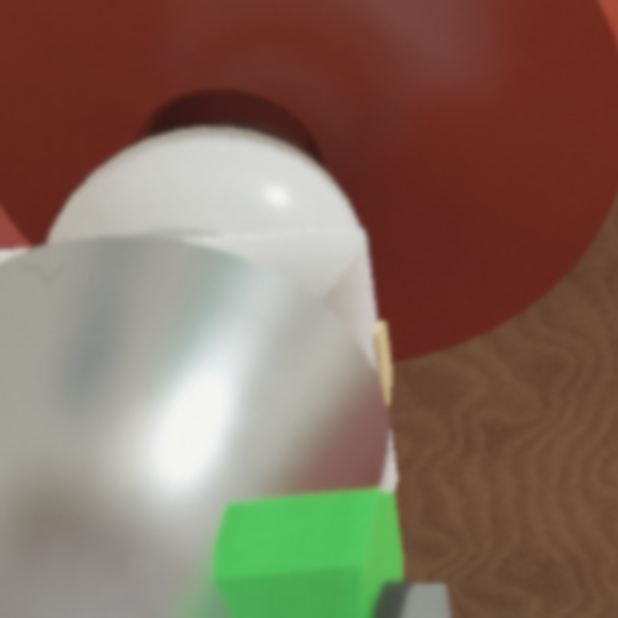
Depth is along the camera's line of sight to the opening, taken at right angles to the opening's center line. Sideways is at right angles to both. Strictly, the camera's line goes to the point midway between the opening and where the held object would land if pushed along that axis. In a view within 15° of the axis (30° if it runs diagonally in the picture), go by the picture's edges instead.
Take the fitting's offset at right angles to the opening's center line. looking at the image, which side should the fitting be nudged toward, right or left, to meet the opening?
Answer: left

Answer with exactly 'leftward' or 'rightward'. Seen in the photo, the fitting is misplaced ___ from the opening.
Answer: rightward

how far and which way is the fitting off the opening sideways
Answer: 1.8 mm right

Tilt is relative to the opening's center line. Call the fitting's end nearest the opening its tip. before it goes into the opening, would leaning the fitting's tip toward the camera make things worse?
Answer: no

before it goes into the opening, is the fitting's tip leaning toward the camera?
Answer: no

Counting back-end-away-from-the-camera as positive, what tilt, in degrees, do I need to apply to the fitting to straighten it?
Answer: 5 degrees

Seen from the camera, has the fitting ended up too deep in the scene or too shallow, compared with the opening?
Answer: Too shallow
